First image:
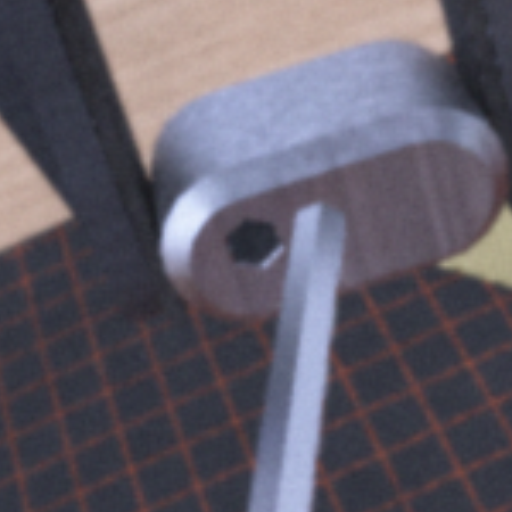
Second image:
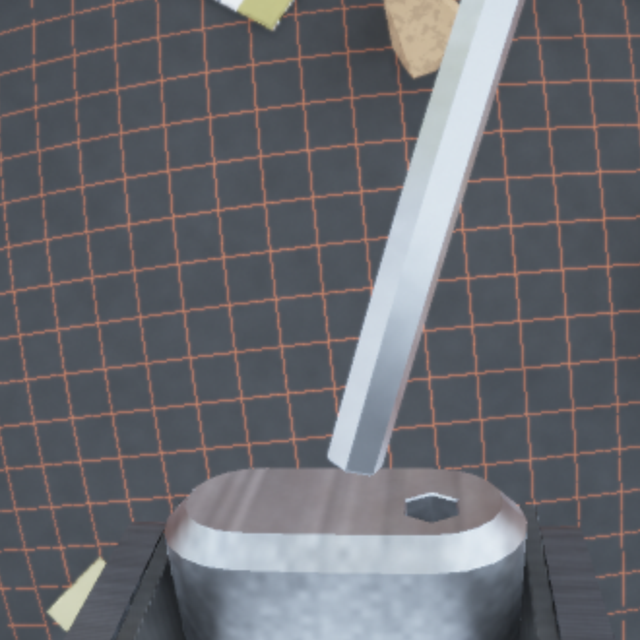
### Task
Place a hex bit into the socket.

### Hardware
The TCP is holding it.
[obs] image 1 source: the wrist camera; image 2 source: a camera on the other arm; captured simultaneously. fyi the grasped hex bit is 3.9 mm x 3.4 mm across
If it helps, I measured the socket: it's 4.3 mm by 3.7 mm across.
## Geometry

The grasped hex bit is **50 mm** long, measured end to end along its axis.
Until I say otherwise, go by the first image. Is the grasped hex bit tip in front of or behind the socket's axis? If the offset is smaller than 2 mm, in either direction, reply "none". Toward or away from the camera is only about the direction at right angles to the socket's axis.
In front
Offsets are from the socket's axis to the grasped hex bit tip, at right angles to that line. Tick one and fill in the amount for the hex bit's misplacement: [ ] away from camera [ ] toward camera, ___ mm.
Toward camera, 3 mm
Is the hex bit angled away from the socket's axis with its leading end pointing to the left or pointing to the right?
Right
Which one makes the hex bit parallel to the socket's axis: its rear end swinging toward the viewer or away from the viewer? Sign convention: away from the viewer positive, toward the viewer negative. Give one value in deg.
-5
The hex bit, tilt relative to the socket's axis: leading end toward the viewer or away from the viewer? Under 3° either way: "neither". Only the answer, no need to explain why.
Toward
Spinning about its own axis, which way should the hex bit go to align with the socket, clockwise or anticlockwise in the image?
It should go anticlockwise.
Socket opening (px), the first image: (253, 243)
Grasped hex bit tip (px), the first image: (321, 222)
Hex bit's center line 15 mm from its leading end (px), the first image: (300, 366)
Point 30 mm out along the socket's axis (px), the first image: (324, 499)
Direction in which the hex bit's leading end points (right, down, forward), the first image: [0.03, -0.71, 0.70]
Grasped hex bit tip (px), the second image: (354, 464)
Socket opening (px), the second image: (431, 507)
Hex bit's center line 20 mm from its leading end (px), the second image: (439, 172)
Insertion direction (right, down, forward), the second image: [0.00, 0.93, 0.37]
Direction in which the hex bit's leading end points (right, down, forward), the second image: [-0.29, 0.92, 0.28]
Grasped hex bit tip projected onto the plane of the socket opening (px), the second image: (357, 525)
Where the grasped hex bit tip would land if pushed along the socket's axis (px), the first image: (310, 191)
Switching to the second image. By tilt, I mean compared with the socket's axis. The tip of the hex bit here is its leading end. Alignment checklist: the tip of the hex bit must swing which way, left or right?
right
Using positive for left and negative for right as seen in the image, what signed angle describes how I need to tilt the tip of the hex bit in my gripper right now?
-17°
